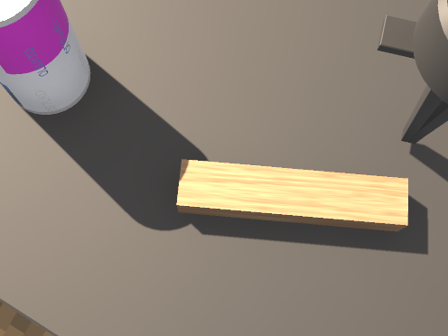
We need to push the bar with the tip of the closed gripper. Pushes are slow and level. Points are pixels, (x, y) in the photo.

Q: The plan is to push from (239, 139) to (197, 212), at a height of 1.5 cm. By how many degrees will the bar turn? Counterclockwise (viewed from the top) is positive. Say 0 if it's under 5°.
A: 24
